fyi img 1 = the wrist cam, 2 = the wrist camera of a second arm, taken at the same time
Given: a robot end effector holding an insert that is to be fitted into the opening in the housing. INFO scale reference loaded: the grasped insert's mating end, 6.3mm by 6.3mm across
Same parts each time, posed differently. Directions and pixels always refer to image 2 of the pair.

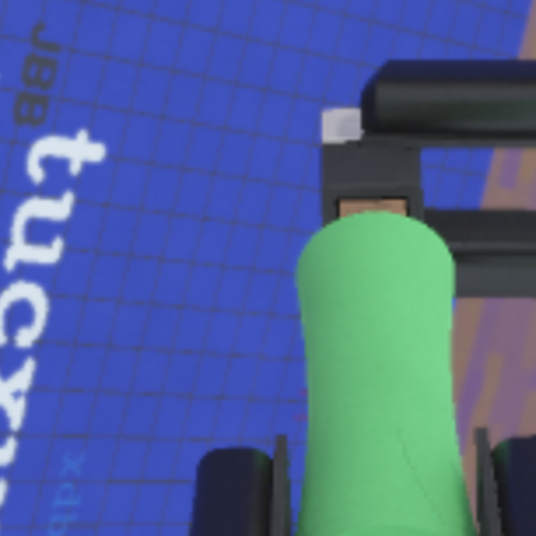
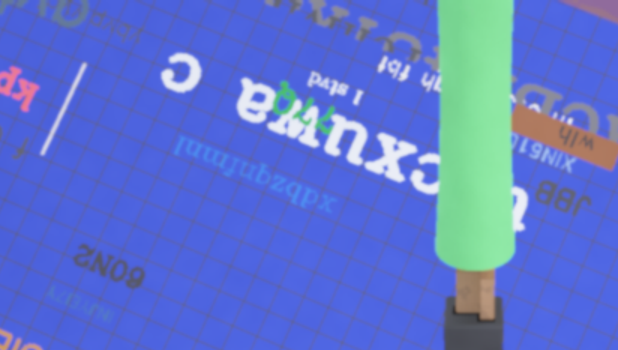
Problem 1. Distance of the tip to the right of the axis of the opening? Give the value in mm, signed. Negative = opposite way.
0.2
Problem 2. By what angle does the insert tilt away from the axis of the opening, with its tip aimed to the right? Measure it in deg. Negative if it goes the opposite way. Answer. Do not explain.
0
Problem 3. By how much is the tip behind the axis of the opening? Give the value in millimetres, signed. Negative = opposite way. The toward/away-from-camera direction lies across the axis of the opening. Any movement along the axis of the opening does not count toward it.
0.0
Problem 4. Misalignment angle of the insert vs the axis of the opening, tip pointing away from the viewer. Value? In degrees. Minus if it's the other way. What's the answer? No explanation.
0
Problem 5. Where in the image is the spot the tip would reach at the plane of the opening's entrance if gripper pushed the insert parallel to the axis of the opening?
[475, 310]

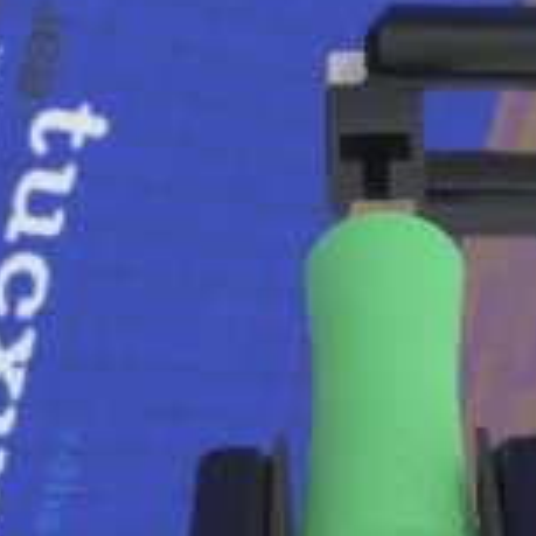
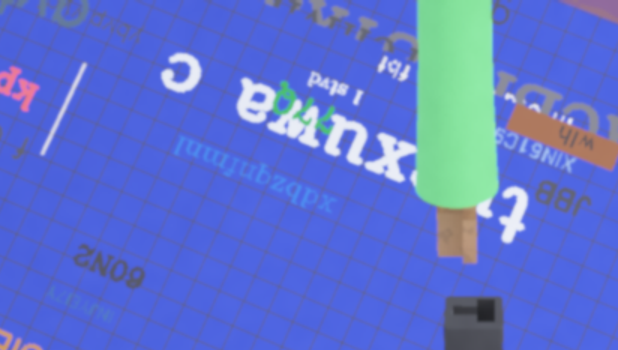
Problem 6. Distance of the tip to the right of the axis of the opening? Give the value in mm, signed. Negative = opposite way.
-2.6
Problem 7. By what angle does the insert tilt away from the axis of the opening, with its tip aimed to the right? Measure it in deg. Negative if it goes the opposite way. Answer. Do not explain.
0
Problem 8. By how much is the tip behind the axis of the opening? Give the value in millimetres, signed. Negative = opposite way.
-0.5
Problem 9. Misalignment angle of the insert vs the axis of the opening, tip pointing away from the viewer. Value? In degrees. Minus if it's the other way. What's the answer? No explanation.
-1
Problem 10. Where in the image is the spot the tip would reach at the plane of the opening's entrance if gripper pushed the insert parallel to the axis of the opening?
[458, 312]

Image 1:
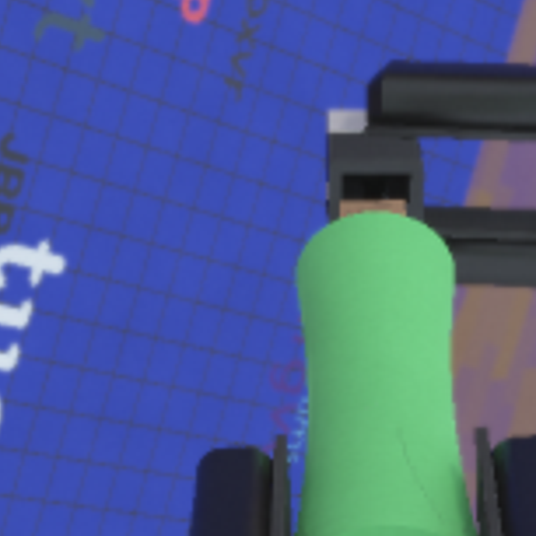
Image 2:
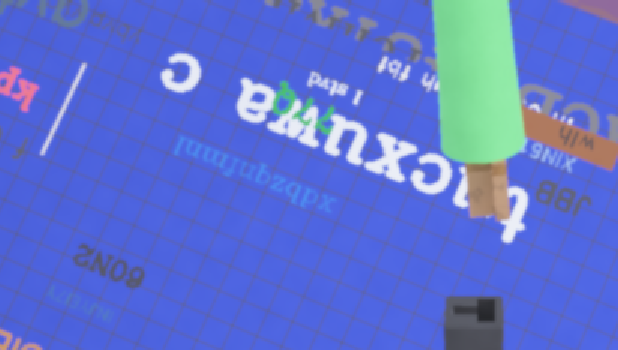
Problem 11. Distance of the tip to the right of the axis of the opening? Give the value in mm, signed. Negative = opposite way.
2.5
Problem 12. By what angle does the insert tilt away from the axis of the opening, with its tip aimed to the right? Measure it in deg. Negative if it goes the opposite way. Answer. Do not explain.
5
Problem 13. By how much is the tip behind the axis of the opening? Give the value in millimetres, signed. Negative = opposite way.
0.9
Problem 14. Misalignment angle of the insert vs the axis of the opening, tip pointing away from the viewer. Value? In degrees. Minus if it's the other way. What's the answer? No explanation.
-1
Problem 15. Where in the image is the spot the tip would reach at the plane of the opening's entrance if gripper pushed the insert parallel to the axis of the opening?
[488, 307]

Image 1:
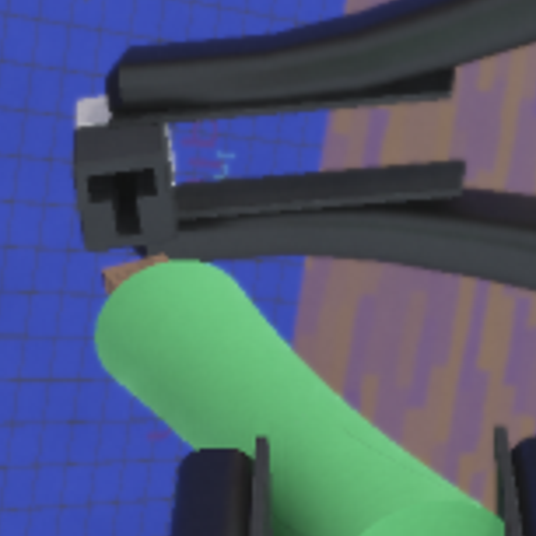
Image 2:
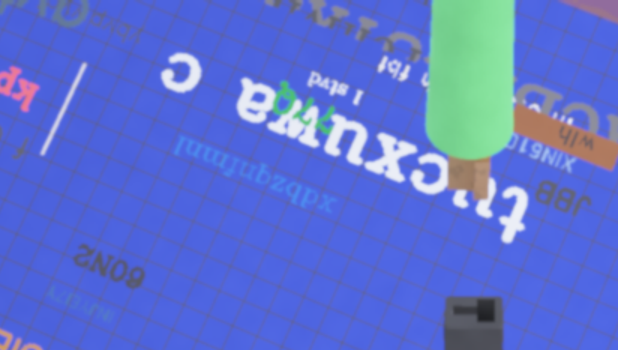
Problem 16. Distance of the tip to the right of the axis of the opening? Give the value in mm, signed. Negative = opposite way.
-0.9
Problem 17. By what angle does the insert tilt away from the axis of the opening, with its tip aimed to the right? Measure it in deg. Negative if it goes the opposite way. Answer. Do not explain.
-2
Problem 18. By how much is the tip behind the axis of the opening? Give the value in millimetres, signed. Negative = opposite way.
-1.1
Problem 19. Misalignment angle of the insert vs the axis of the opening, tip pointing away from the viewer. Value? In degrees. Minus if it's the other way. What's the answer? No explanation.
16
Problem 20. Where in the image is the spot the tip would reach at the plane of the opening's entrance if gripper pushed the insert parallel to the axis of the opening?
[468, 314]

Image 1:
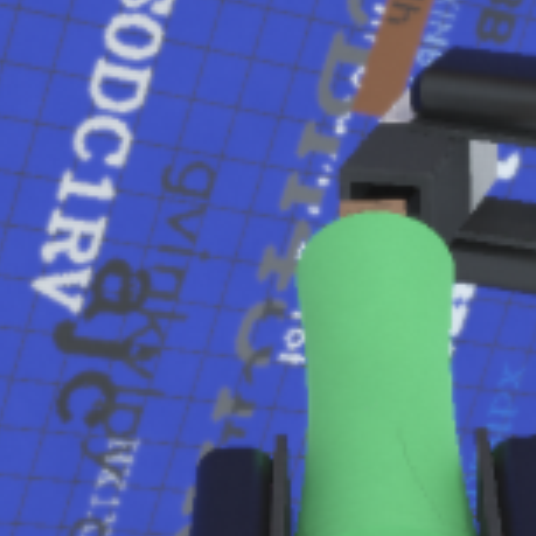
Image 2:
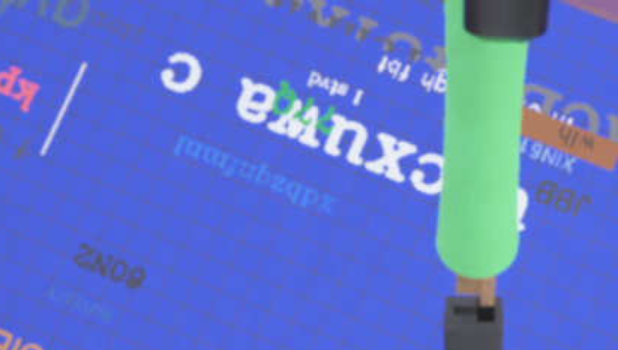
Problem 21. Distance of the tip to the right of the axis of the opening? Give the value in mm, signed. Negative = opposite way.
0.2
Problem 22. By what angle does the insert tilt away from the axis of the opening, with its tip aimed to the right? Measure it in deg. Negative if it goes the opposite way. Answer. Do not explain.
-2
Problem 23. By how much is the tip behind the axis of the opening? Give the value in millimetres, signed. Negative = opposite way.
0.1
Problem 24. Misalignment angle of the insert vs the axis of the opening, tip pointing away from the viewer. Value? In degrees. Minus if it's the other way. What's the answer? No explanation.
19
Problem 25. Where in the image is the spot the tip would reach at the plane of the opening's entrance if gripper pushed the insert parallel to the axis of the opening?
[474, 309]

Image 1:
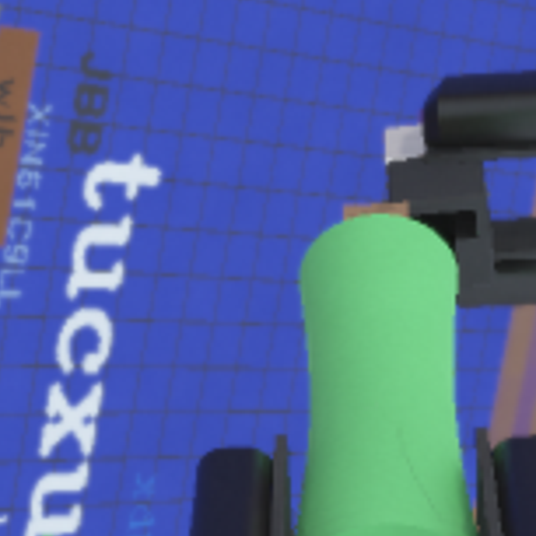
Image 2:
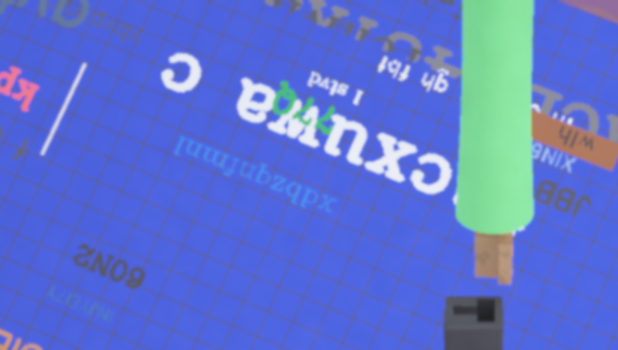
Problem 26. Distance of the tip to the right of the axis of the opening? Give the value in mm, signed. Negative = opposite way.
3.3
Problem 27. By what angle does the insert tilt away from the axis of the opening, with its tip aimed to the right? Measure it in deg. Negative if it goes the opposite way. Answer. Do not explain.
0
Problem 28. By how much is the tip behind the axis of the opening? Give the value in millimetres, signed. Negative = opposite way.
6.2
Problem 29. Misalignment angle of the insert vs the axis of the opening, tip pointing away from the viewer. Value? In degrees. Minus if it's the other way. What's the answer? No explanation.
0
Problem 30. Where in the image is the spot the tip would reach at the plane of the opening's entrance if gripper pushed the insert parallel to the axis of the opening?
[493, 290]
